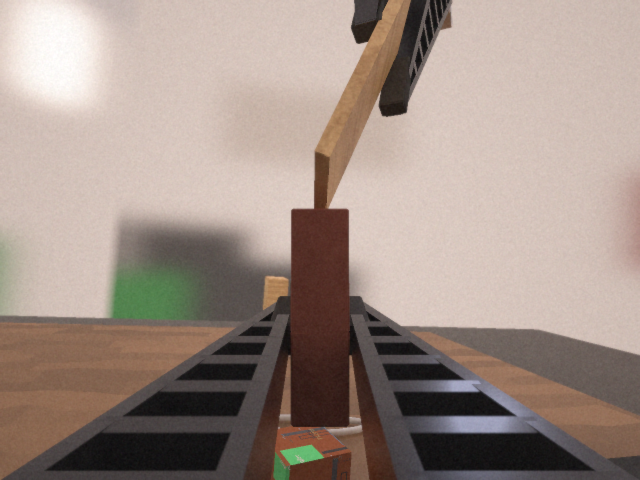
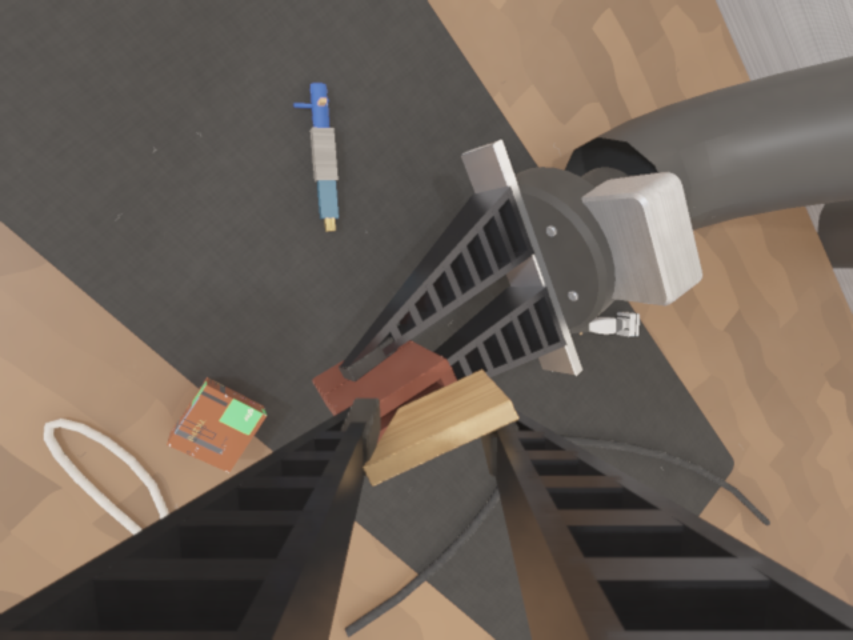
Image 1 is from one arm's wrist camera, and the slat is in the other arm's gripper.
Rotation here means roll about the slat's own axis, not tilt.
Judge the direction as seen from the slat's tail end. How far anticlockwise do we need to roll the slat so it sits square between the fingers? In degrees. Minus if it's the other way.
-25.0

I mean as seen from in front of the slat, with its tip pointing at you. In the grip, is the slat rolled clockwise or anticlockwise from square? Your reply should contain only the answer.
Clockwise

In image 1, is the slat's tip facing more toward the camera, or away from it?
Toward
